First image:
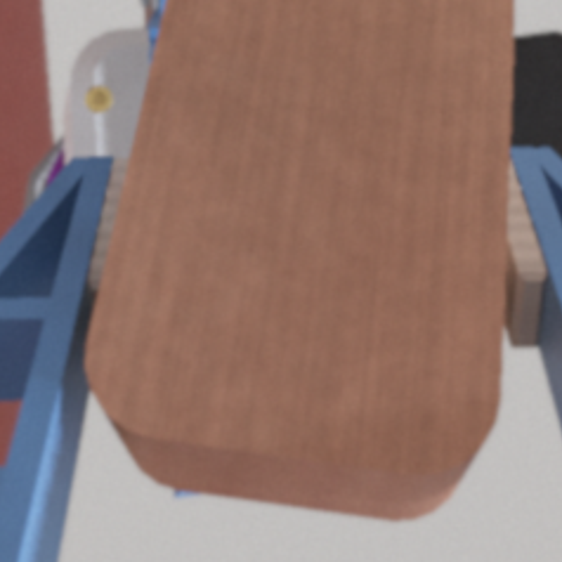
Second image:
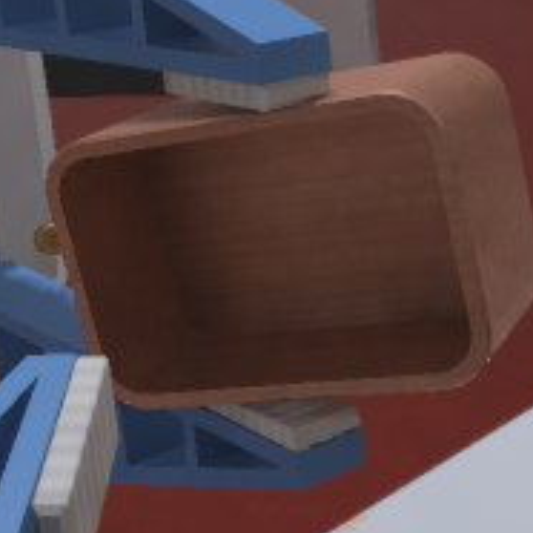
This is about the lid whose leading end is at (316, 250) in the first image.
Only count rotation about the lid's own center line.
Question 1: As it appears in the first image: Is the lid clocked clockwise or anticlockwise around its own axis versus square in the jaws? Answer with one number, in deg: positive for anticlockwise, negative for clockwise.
-9
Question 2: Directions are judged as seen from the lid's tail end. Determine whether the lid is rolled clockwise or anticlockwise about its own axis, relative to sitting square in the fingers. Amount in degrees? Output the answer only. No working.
Clockwise, 9°
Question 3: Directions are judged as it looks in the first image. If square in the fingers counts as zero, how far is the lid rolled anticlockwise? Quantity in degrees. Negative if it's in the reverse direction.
-9
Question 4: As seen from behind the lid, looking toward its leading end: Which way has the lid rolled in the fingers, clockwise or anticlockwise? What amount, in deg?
Clockwise, 9°
